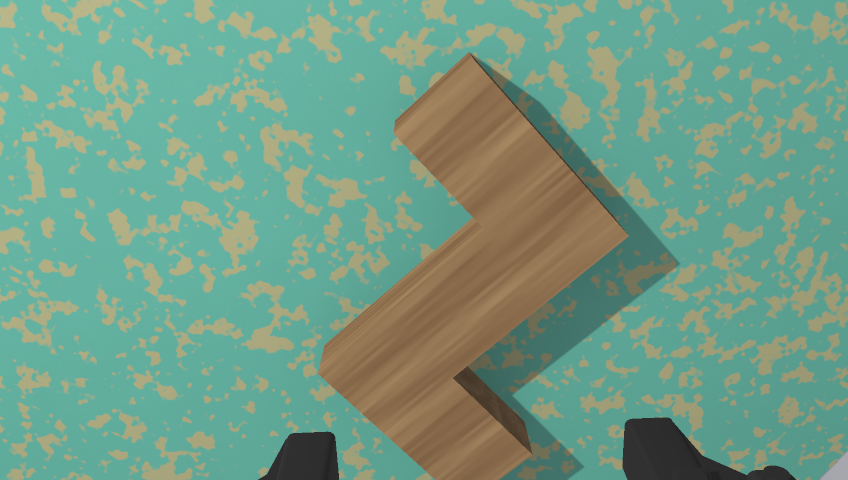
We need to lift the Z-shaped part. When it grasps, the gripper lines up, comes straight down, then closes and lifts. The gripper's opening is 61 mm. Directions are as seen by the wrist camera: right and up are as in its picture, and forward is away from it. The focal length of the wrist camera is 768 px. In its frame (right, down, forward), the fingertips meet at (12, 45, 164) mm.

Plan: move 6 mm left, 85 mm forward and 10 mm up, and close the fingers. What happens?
A finger hits the Z-shaped part on the way in.

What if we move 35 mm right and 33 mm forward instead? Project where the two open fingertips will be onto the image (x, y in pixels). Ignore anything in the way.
(488, 420) and (725, 410)

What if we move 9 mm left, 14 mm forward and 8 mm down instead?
(307, 476) and (569, 464)

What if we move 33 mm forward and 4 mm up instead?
(351, 403) and (589, 393)

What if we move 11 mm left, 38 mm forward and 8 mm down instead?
(313, 446) and (545, 436)

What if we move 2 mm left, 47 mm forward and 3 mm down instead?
(348, 418) and (570, 408)
